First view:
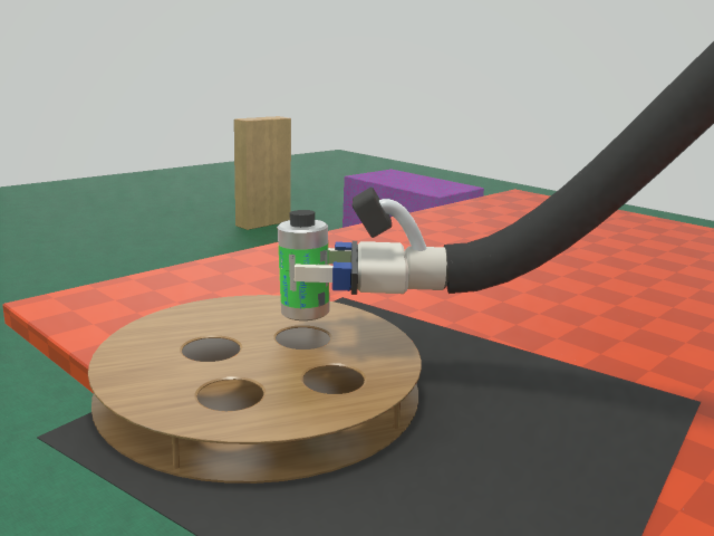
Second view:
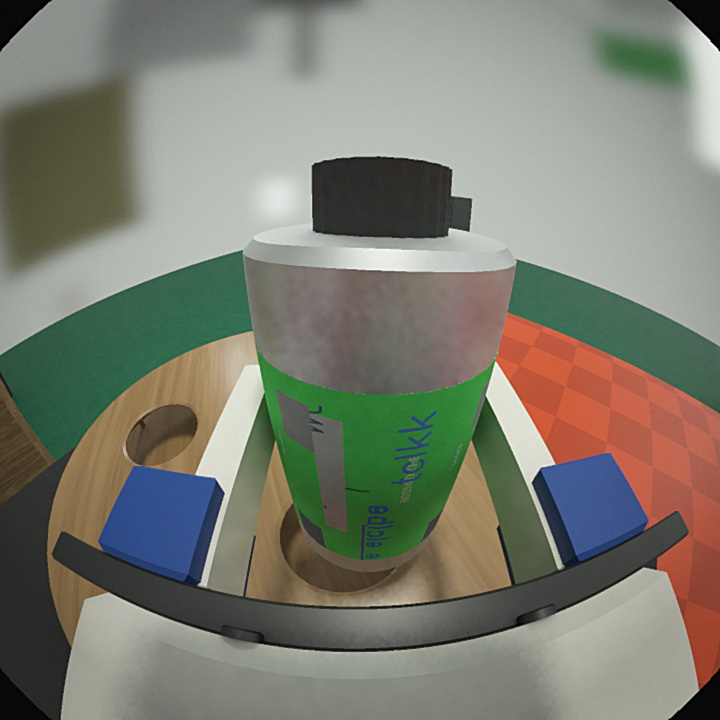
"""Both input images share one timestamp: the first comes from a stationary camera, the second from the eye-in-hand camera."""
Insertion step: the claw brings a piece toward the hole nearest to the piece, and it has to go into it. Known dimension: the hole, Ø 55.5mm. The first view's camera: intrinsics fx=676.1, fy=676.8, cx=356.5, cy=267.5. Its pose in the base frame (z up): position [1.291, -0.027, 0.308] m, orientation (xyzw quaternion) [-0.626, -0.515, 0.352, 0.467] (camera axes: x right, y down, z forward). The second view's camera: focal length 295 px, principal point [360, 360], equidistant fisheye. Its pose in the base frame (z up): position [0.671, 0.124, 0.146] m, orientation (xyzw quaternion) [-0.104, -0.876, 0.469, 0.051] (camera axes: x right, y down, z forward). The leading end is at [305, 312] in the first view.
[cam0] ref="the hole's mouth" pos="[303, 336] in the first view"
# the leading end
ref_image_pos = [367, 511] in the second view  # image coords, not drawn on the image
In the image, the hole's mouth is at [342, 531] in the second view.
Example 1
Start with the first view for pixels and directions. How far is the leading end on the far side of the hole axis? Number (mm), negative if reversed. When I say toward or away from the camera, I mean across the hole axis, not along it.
10.4

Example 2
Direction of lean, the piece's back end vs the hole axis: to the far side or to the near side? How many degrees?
far side, 1.3 degrees
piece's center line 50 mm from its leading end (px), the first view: [304, 265]
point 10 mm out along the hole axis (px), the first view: [303, 327]
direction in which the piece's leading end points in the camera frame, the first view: [0.01, 0.95, 0.30]
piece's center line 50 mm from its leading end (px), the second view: [373, 409]
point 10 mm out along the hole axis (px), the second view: [341, 522]
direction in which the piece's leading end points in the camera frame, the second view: [-0.01, 0.86, 0.51]
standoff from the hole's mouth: 22.4 mm
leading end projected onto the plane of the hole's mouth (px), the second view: [367, 534]
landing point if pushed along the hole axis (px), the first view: [305, 332]
